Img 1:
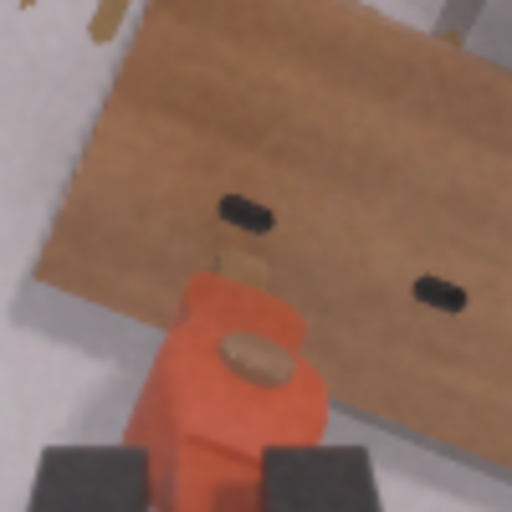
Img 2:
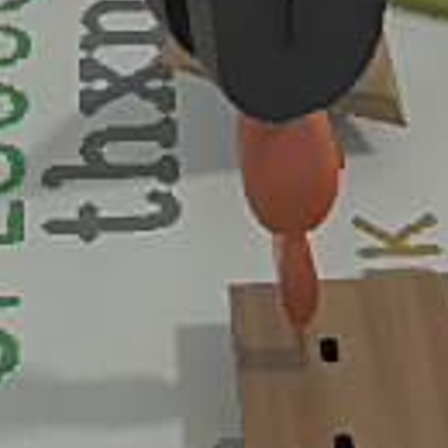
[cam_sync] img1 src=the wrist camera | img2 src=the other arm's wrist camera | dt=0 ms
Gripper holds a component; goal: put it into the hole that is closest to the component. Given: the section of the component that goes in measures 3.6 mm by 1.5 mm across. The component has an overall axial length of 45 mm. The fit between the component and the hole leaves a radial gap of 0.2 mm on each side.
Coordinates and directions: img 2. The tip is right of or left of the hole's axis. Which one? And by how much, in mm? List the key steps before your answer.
Tip at [301, 357], hole at [329, 350]
Gap along the axis ≈ 0.3 mm
Pushed straight in, it lands at [301, 359]
Its miss has a component of 28.1 px left
Scale that way ≈ 9.21 px/mm
Offset = 28.1 / 9.21 = 3.1 mm
Answer: Left, 3.1 mm
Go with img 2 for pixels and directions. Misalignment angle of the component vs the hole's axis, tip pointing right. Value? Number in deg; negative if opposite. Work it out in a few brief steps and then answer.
Tip at [301, 357]
20 mm back along its center line: [290, 203]
If it were straight, that would be at [300, 211]
The difference has a component of 10.8 px left
At about 9.98 px/mm, that's 10.8 / 9.98 = 1.1 mm
Its rear end leans asin(1.1 / 20) = 3° that way, so its tip points right
Answer: 3
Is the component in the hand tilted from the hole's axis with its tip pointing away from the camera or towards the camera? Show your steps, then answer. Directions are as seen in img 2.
If it were straight, the component would be seen about 47° from end-on
It's seen about 51° from end-on
Its rear end leans 51 - 47 = 4° away from the camera, so its tip points towards the camera
Answer: Towards
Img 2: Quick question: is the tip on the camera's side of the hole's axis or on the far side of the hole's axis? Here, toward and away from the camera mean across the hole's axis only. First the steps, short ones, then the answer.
Img 2: tip at [301, 357], hole at [329, 350]
Img 1: tip at [244, 263], hole at [245, 214]
Let g be the gap along the axis, d the offset away from img 2's camera, and s the offset to the right in img 2
s ≈ -3.1 mm
In img 2 it looks -0.9 mm out along the axis: 0.73 g + 0.68 d + 0.01 s = -0.9
In img 1 it looks 3.3 mm out along the axis: 0.33 g - 0.56 d - 0.76 s = 3.3
Solving: g = 0.2 mm, d = -1.5 mm
Answer: Camera's side
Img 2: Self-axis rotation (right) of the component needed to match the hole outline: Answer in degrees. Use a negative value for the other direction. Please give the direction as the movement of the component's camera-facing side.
-2
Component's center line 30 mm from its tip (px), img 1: [218, 467]
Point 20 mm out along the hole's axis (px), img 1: [258, 327]
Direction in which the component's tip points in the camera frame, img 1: [0.07, -0.39, 0.92]
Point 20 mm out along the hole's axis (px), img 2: [331, 203]
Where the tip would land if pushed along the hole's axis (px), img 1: [243, 261]
